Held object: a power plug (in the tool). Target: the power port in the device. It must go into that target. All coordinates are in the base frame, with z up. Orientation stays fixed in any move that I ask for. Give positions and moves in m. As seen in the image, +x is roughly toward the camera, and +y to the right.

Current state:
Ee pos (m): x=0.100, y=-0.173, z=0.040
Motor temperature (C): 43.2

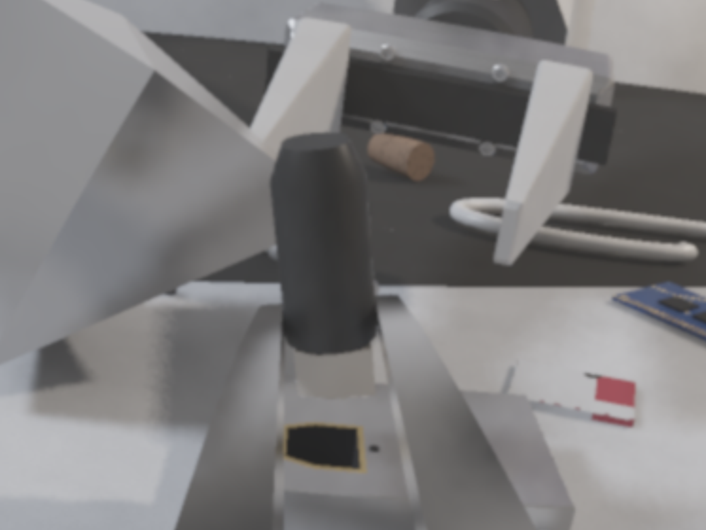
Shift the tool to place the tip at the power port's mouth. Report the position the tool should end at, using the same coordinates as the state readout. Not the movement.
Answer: x=0.100, y=-0.174, z=0.026
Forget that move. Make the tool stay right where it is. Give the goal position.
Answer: x=0.100, y=-0.173, z=0.040
